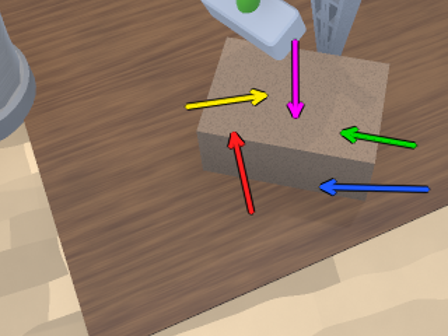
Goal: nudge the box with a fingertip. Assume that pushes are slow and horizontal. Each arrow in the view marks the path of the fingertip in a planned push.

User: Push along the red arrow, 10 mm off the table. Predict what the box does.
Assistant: It slides, and turns clockwise by about 30° (seen from above).
